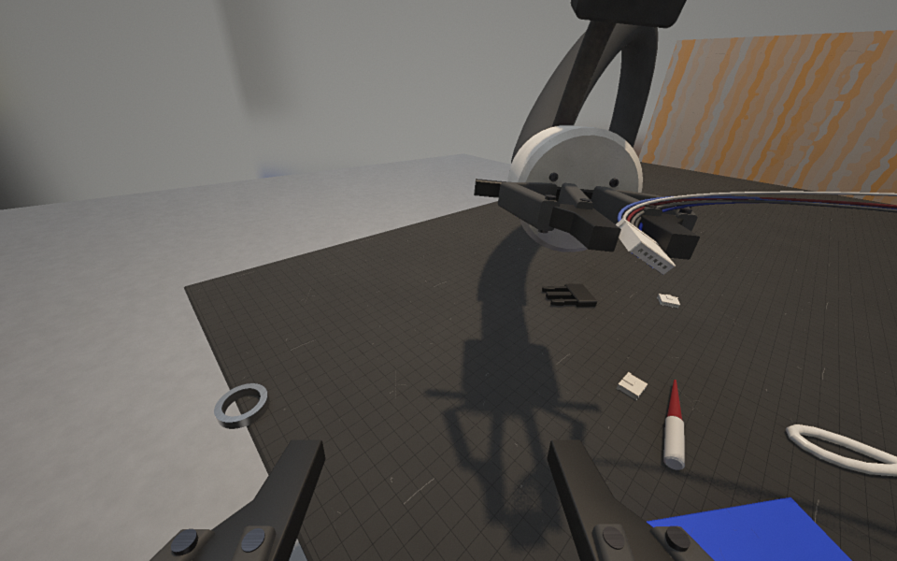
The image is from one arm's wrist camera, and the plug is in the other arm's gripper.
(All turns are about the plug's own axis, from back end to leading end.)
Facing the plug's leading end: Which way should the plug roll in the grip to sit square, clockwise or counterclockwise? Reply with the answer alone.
Counterclockwise
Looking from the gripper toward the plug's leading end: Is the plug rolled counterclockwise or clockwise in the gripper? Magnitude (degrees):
28.4° counterclockwise
